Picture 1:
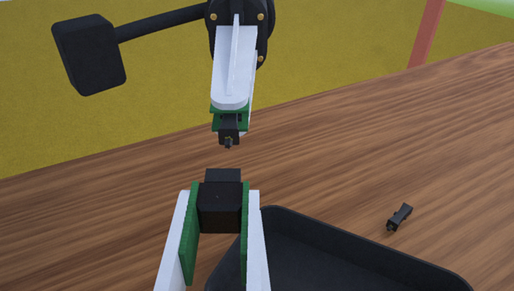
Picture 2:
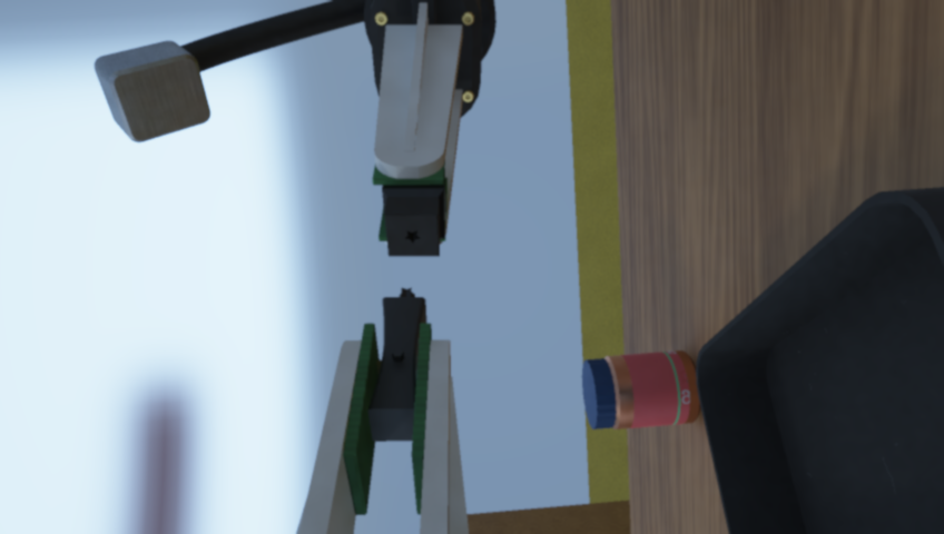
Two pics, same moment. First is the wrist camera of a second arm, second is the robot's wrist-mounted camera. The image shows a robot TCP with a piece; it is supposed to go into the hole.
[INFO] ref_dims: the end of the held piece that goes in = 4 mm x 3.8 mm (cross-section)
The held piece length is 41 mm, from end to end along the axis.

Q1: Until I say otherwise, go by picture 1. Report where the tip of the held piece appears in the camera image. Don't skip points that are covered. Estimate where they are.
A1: [227, 146]
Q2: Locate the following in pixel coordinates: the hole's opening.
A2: [224, 179]
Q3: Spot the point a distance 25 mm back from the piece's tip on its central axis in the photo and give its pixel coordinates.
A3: [230, 117]
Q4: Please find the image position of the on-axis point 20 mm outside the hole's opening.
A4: [227, 150]
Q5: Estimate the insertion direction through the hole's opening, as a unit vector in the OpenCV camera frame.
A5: [0.00, 0.63, -0.78]
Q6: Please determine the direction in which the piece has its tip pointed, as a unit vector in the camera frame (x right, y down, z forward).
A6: [0.00, 0.63, -0.78]
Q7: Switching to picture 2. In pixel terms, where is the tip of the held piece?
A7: [407, 292]
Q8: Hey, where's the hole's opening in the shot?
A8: [412, 236]
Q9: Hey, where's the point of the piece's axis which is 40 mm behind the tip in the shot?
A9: [394, 423]
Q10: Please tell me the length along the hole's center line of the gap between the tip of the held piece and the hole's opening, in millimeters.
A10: 23.3 mm
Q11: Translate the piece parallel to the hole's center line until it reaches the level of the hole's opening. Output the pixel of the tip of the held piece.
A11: [412, 236]
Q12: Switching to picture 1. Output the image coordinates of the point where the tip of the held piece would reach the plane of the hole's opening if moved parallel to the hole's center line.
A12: [224, 179]
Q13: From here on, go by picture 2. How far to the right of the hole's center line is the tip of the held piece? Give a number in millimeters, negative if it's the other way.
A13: 0.0
